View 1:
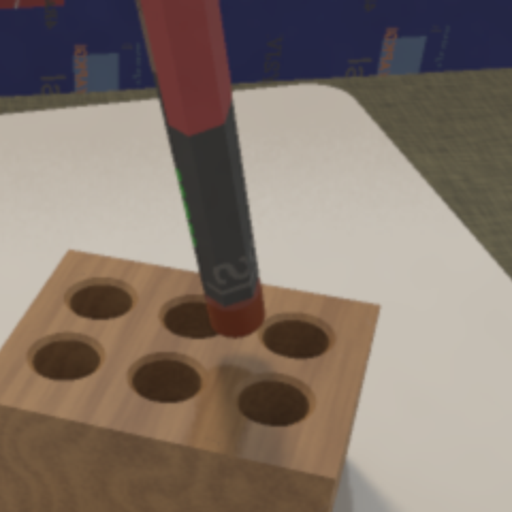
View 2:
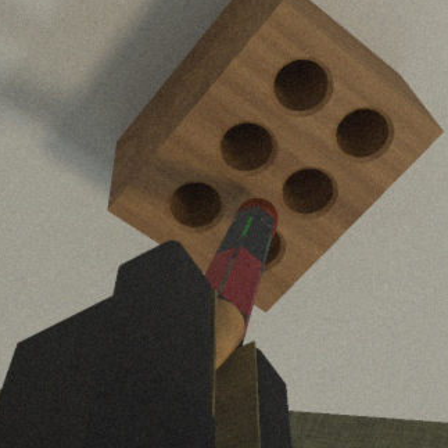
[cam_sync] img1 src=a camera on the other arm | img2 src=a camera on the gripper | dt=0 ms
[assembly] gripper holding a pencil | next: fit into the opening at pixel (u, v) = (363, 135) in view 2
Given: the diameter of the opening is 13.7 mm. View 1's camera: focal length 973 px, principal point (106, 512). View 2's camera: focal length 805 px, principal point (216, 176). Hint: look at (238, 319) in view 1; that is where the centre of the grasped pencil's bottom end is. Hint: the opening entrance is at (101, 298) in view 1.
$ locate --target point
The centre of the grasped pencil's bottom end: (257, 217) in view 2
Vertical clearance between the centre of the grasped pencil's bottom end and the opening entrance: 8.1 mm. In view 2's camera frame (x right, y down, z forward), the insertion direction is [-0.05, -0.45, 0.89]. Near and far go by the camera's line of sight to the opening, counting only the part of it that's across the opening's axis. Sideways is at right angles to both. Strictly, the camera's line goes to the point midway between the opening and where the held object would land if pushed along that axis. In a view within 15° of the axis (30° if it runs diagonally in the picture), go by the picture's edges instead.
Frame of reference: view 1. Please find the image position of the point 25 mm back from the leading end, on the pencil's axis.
(221, 230)
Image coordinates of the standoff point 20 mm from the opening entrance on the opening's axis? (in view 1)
(99, 213)
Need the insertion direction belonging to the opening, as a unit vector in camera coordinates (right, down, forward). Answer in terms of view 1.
[0.01, 0.69, 0.73]
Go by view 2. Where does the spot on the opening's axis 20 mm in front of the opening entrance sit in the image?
(381, 169)
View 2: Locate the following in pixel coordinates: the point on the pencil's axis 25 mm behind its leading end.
(248, 240)
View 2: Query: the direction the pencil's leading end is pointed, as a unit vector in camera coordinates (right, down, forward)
[0.13, -0.16, 0.98]
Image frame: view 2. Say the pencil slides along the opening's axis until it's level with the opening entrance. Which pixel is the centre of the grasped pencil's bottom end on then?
(254, 202)
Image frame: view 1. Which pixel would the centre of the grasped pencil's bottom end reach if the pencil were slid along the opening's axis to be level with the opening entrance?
(234, 352)
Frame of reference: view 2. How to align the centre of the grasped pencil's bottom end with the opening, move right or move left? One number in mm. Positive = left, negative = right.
-32
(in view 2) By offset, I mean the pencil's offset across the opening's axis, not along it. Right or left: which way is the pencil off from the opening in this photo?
It's off to the left.
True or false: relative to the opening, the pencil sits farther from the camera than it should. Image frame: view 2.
True
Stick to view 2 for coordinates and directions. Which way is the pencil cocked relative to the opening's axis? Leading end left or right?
right
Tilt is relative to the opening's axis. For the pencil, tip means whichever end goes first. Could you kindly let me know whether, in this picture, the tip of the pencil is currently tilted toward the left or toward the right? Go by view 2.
The tip is tilted toward the right.
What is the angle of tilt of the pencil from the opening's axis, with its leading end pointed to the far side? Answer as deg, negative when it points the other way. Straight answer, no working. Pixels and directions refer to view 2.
20
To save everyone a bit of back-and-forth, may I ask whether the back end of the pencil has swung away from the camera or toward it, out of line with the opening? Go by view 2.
Toward
